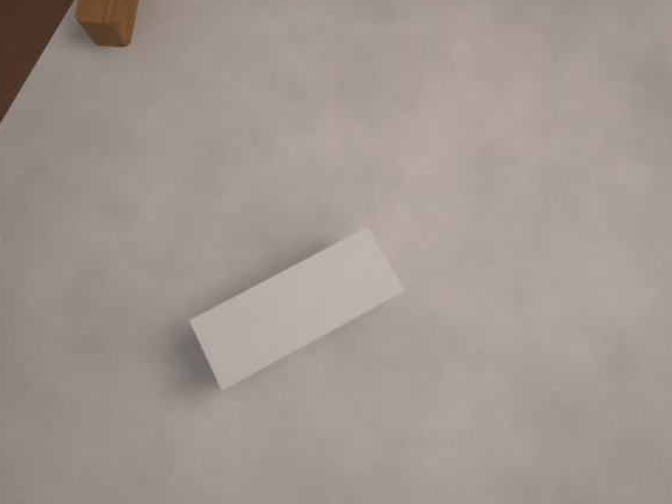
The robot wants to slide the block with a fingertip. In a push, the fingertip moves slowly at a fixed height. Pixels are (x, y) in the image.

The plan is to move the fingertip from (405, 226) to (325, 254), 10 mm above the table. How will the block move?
It slides, and turns counterclockwise by about 15° (seen from above).
